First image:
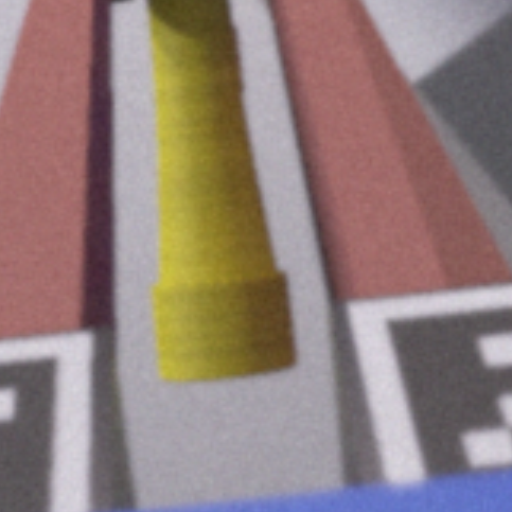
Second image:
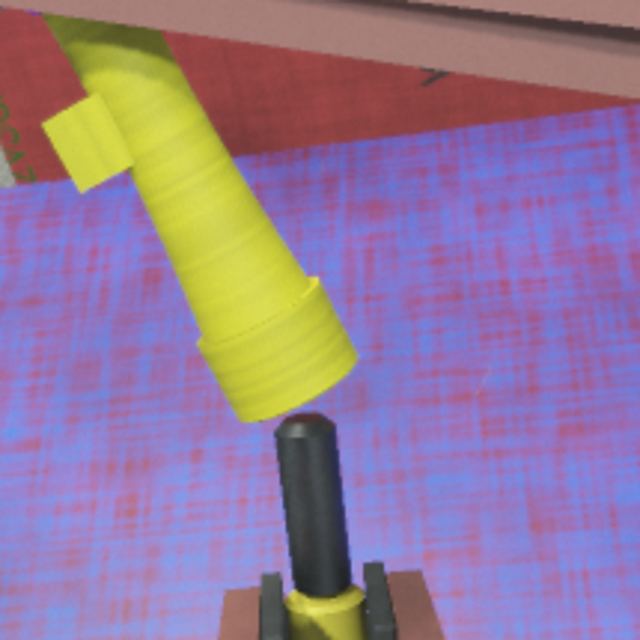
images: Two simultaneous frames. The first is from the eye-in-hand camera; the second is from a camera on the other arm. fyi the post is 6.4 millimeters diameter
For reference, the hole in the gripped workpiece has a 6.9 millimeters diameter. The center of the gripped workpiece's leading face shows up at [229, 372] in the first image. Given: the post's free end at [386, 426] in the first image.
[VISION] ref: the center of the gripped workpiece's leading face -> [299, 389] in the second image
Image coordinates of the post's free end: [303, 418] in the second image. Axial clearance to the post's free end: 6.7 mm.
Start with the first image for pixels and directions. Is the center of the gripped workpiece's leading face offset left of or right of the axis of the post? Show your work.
Leading end at [229, 372], post at [386, 426]
Gap along the axis ≈ 6.7 mm
Pushed straight on, it lands at [237, 442]
Its miss has a component of 149.9 px left
Scale that way ≈ 11.14 px/mm
Offset = 149.9 / 11.14 = 13.5 mm
=> left
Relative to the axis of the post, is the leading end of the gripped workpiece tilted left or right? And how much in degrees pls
1 deg right
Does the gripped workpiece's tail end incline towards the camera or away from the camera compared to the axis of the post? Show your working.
If it were straight, the gripped workpiece would be seen about 63° from end-on
It's seen about 84° from end-on
Its tail end leans 84 - 63 = 21° away from the camera, so its leading end points towards the camera
=> away
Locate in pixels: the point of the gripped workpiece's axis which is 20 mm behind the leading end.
[204, 145]
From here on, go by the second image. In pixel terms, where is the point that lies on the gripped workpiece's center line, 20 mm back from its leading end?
[194, 193]
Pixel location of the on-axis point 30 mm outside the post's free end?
[268, 115]
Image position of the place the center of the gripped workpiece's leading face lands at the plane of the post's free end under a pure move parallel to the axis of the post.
[307, 457]
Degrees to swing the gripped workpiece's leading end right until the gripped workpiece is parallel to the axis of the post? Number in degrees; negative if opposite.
-21
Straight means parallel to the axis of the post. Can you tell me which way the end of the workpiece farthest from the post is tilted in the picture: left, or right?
Left
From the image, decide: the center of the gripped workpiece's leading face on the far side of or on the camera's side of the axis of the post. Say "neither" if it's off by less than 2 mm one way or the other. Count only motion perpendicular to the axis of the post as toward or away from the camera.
camera's side
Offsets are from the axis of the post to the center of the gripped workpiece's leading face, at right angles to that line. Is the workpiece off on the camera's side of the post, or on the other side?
the camera's side
